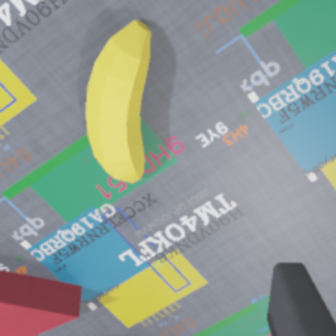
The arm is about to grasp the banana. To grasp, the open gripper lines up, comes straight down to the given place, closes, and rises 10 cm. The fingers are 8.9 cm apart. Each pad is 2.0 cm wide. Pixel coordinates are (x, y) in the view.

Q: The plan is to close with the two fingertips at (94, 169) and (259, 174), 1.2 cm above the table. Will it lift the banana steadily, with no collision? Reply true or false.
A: false
